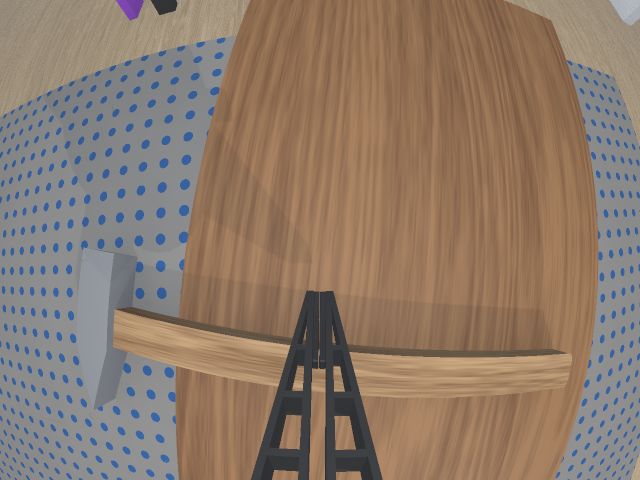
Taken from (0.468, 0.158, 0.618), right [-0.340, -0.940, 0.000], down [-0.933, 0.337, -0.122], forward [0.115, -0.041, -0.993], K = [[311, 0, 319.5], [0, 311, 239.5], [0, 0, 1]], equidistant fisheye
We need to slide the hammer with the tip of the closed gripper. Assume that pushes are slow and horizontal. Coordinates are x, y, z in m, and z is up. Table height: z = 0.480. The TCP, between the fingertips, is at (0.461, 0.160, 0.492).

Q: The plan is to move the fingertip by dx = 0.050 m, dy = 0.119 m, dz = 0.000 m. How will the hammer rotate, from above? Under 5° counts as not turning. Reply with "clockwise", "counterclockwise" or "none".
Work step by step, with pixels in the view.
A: The push goes from (319, 295) to (72, 271).
In the view, it goes mostly left.
The center of mass is at (135, 326).
The push's line passes above the center of mass.
Pushing left, above the center of mass, turns it counterclockwise.
Answer: counterclockwise

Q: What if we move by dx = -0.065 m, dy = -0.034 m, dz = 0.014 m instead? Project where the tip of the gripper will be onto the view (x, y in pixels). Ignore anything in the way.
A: (453, 411)
